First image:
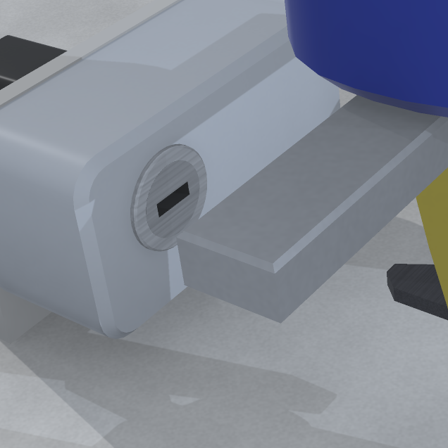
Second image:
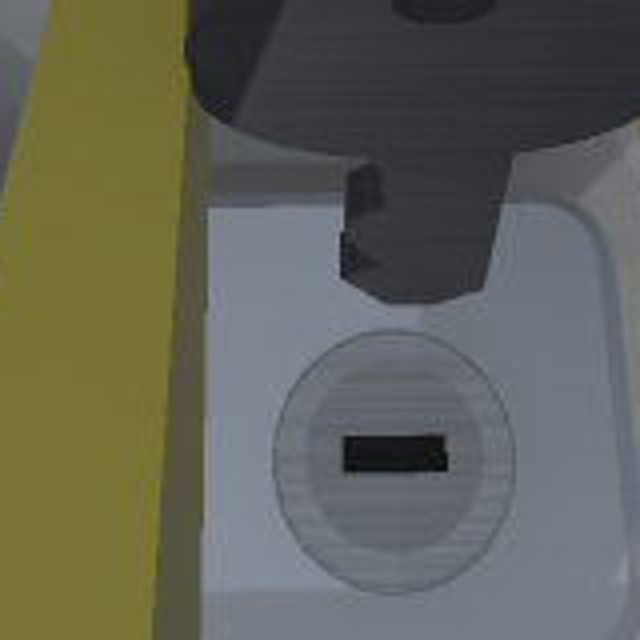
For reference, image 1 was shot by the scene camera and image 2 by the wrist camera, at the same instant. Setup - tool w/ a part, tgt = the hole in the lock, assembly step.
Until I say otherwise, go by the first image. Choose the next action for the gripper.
It's lined up and straight, so slide it straight in.
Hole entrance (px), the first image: [173, 199]
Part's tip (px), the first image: [391, 274]
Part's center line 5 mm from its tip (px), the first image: [419, 284]
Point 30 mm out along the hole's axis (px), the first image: [314, 248]
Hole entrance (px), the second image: [394, 454]
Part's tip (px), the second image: [409, 283]
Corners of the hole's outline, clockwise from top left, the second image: [341, 436], [446, 434], [447, 472], [341, 474]
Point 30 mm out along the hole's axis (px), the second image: [403, 350]
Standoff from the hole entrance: 44.3 mm
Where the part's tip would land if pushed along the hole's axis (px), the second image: [393, 455]
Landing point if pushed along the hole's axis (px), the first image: [173, 198]
